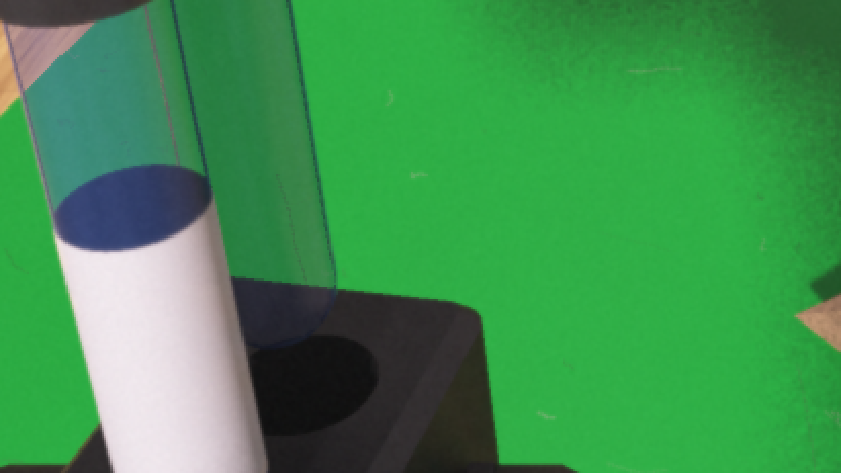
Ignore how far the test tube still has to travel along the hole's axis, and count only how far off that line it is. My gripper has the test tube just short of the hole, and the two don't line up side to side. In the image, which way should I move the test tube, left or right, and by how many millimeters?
Right, 0.6 mm
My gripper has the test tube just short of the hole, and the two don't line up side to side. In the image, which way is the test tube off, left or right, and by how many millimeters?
Left, 0.6 mm
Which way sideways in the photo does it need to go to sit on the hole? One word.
right
